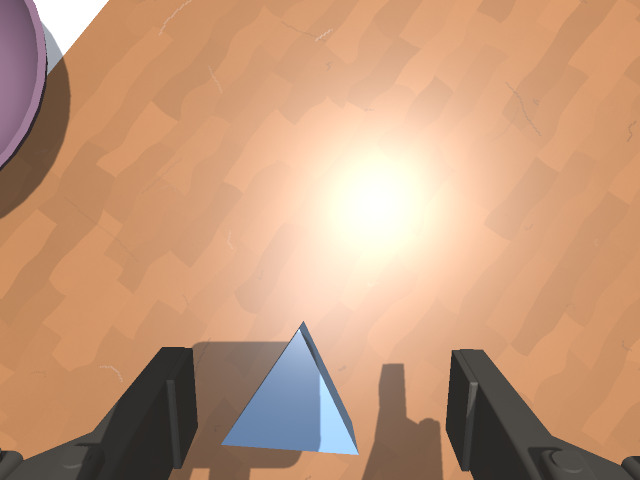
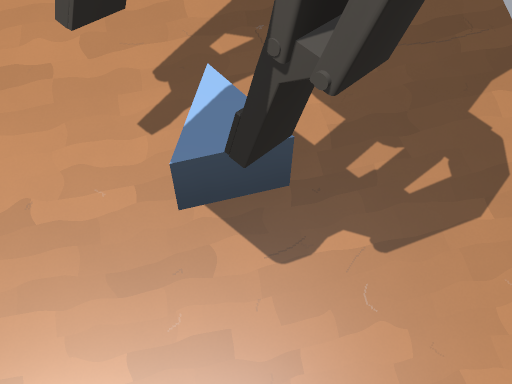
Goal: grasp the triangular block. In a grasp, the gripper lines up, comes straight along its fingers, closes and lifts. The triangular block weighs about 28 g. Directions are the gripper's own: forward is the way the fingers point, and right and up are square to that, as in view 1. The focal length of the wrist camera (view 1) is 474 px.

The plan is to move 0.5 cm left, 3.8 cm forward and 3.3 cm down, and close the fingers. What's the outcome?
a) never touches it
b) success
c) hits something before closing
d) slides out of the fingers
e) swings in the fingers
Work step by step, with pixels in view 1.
Open fingertips: [215, 410] and [400, 411]
Their height above the table: 2.1 cm
Way in: clear.
The fingers overlap it by 1.8 cm from their tips.
Width at the pads: 4.4 cm
Once gripped, the pads press on it head-on.
Weight: about 28 g
Center of mass: [296, 395]
The pads can hold that.
Answer: b

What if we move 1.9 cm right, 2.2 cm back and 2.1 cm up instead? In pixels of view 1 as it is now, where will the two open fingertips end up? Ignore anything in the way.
[254, 358] and [576, 360]

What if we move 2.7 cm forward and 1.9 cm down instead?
[221, 394] and [422, 395]
